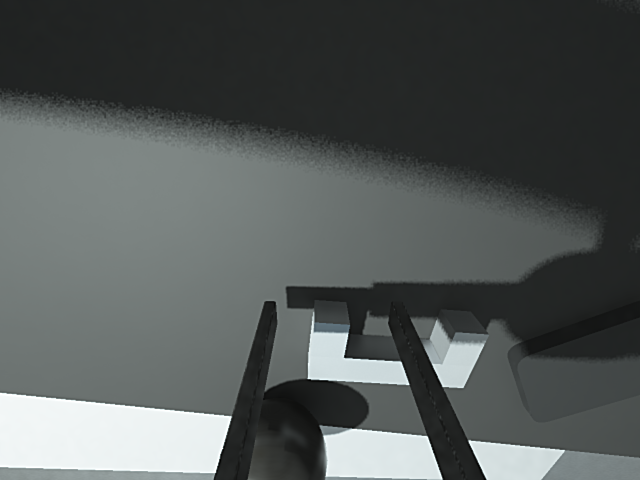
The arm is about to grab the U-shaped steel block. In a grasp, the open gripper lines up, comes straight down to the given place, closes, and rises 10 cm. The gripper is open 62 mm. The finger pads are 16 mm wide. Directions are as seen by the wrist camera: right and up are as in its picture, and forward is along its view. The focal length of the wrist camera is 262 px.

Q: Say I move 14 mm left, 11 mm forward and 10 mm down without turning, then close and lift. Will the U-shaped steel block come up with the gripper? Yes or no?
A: Yes

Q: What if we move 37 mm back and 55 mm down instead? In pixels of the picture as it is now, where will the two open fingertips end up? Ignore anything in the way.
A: [262, 469] and [412, 467]

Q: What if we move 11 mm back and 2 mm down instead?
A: [273, 320] and [394, 321]
